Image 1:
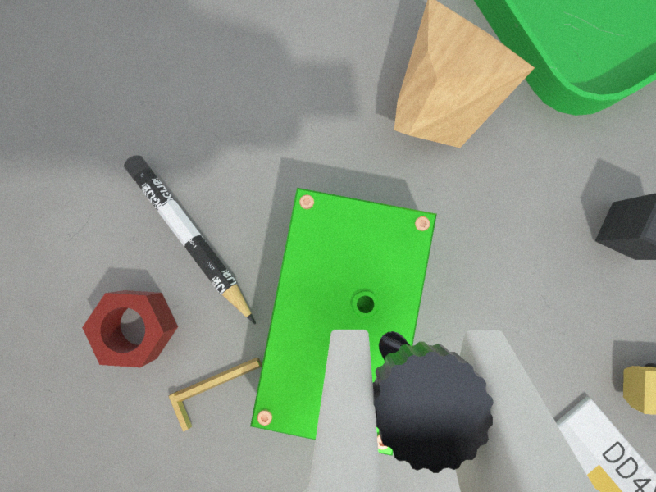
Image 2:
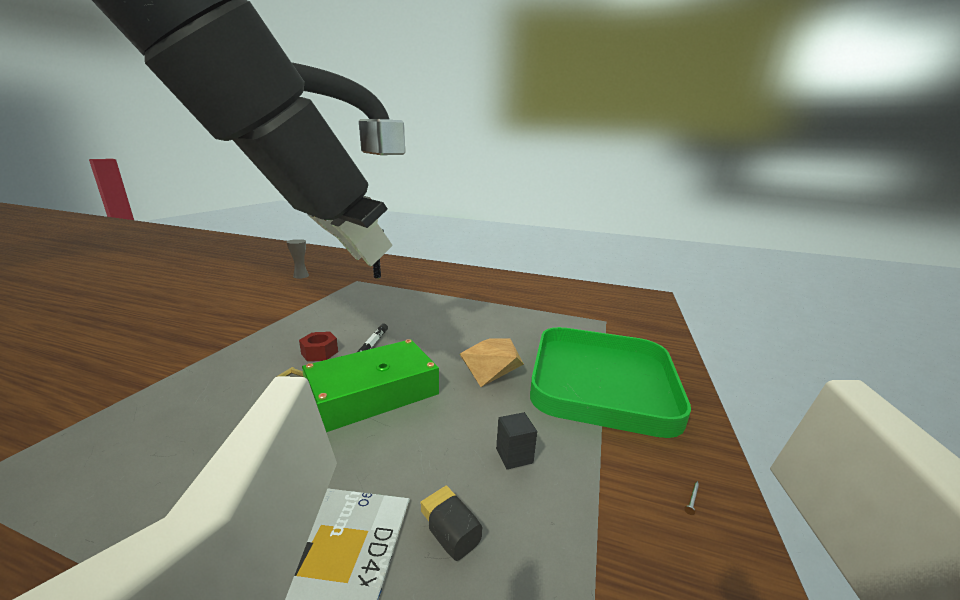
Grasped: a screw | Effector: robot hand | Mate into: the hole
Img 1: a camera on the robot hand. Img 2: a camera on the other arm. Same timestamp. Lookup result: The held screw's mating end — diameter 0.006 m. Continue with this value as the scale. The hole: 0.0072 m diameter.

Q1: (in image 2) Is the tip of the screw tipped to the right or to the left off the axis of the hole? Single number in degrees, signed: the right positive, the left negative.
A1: 1
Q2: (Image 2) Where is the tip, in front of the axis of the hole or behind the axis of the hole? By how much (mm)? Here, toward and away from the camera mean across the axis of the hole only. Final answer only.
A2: 0.1 mm in front
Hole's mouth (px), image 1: [365, 304]
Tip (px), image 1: [392, 345]
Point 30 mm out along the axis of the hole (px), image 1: [371, 314]
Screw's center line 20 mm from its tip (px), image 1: [408, 371]
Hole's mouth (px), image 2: [383, 365]
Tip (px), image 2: [377, 277]
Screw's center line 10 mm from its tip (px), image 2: [376, 264]
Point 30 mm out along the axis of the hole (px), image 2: [381, 334]
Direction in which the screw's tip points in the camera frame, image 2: [-0.03, 0.92, 0.38]
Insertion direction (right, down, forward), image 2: [-0.04, 0.93, 0.38]
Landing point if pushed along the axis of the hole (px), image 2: [383, 365]
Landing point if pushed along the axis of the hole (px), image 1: [365, 304]
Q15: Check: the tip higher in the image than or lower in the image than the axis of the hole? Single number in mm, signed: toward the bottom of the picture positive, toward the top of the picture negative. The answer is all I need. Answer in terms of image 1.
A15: 0.0
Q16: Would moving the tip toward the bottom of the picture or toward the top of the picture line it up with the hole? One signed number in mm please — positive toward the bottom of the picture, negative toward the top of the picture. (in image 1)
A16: 0.0
